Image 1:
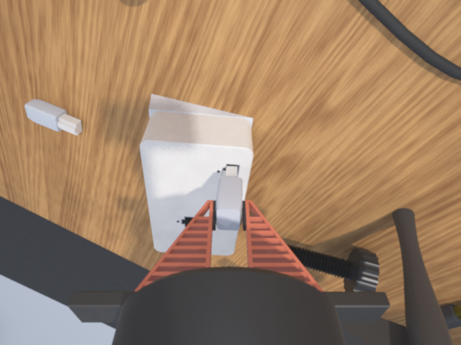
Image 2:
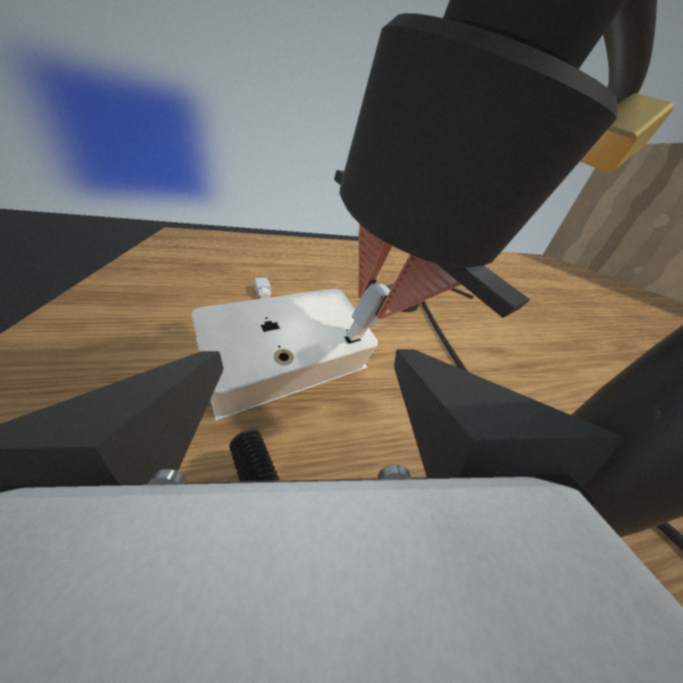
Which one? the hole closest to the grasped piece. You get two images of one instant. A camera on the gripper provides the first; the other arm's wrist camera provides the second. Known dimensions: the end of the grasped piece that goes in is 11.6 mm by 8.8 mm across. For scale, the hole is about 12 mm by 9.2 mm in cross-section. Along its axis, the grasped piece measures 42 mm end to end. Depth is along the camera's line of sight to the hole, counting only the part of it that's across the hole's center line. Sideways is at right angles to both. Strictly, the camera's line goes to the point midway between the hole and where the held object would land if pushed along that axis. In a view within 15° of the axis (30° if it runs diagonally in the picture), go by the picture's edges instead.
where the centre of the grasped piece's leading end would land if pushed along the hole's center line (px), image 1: (231, 171)
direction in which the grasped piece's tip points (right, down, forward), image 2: [-0.37, 0.71, 0.60]
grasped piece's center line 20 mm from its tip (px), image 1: (230, 193)

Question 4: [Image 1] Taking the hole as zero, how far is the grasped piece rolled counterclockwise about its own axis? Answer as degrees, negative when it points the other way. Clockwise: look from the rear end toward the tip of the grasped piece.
5
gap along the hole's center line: 2 mm
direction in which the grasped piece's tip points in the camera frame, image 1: [0.05, -0.54, 0.84]
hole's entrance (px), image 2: (352, 338)
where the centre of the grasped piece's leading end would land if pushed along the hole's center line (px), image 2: (353, 338)
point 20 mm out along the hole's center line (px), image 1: (232, 195)
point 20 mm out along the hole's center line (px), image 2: (361, 320)
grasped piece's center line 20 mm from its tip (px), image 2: (366, 315)
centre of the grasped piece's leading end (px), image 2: (354, 336)

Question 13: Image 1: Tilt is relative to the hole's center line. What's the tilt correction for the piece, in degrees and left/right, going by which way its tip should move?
2° left

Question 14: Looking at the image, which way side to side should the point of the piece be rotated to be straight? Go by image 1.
Left
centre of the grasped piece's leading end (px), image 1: (231, 174)

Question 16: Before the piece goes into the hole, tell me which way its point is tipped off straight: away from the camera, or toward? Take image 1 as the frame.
Away

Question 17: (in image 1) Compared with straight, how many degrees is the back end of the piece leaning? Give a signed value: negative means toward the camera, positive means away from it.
-11°
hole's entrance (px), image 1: (232, 172)
